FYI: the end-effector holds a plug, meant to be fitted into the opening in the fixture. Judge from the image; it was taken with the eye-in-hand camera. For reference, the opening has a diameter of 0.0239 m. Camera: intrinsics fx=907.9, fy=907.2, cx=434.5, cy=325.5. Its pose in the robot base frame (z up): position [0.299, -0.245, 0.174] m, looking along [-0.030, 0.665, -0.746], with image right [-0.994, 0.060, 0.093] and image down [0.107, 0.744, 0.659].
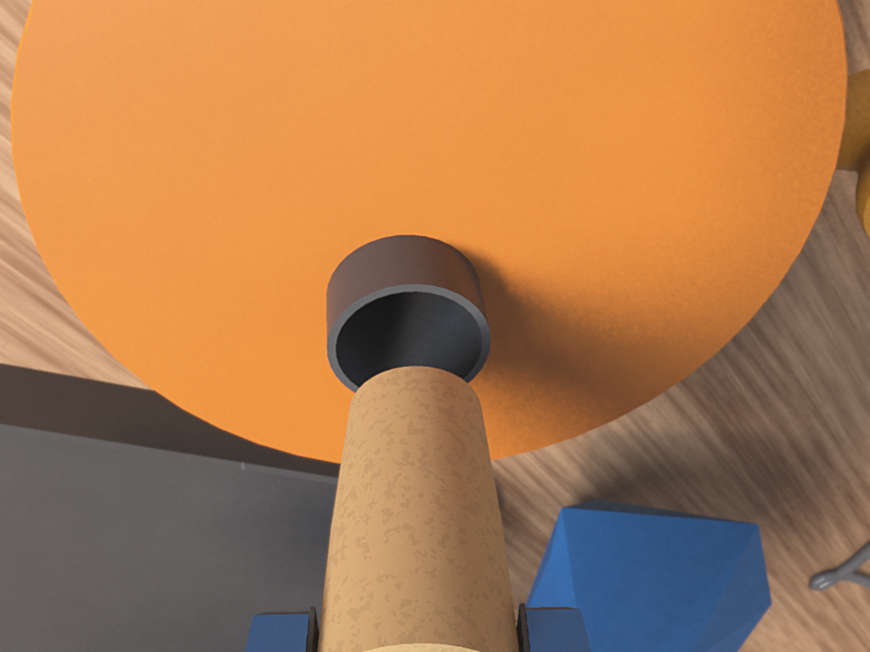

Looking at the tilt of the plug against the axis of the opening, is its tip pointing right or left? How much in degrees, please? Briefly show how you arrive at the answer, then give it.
Tip at [415, 414]
30 mm back along its center line: [417, 585]
If it were straight, that would be at [433, 586]
The difference has a component of 16.2 px left
At about 7.85 px/mm, that's 16.2 / 7.85 = 2.1 mm
Its rear end leans asin(2.1 / 30) = 4° that way, so its tip points right
Answer: right, 4 degrees

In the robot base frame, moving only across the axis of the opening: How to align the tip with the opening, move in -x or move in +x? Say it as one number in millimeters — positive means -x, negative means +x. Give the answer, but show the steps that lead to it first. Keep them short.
Move right ≈ 0.1 mm, along [-1.00, 0.00, 0.00]
Move away from the camera ≈ -1.0 mm, along [0.00, 1.00, 0.00]
x: 0.1 × -1.0 + -1.0 × 0.0 = -0.1 mm
Answer: 0.1

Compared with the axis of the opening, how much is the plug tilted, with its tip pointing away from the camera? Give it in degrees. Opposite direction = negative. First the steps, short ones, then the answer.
Tip at [415, 414]
30 mm back along its center line: [417, 585]
If it were straight, that would be at [433, 586]
The difference has a component of 1.6 px towards the camera
At about 4.37 px/mm, that's 1.6 / 4.37 = 0.4 mm
Its rear end leans asin(0.4 / 30) = 1° that way, so its tip points away from the camera
Answer: 1

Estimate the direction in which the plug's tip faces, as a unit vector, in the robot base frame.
[-0.07, 0.01, -1.00]

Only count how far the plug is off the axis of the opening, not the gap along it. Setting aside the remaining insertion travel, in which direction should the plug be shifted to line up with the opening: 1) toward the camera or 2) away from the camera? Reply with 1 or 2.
1

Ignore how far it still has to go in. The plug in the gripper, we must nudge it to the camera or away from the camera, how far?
To the camera, 1.0 mm.

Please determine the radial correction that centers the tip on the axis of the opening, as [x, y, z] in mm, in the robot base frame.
[-0.1, -1.0, 0.0]

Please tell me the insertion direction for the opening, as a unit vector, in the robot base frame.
[0.00, 0.00, -1.00]
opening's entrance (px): [409, 348]
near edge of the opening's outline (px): [403, 291]
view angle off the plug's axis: 47 degrees
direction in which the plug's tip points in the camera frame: [-0.02, -0.66, 0.75]

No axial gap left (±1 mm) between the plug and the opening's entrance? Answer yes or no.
no
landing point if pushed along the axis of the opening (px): [409, 353]
